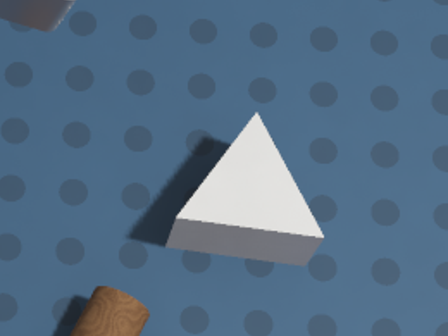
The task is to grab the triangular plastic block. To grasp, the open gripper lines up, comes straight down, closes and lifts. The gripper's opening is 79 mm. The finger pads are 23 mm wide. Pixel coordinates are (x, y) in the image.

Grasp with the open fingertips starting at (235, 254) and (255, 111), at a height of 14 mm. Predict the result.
It's held firmly, and lifts cleanly.
